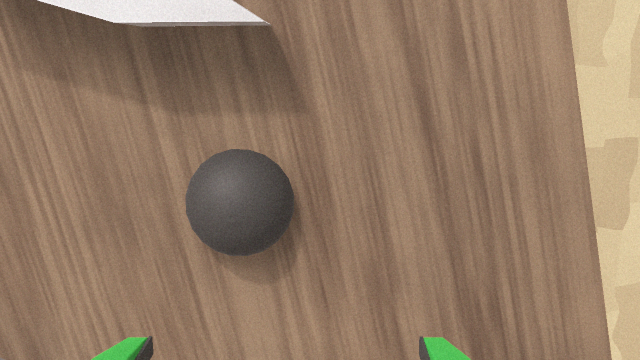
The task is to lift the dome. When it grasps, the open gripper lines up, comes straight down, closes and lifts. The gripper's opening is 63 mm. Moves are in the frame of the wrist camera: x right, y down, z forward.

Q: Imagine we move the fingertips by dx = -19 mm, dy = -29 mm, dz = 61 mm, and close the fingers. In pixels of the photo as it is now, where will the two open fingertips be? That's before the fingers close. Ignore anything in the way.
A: [150, 208] and [332, 208]

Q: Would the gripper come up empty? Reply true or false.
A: true

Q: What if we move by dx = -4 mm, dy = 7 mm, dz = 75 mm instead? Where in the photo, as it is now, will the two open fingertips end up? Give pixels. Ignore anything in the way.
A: [203, 305] and [372, 305]

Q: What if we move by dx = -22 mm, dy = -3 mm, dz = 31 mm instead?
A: [109, 302] and [325, 302]

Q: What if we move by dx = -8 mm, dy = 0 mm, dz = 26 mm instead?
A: [152, 316] and [375, 316]

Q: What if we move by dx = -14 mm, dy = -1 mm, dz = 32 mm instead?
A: [135, 310] and [350, 310]
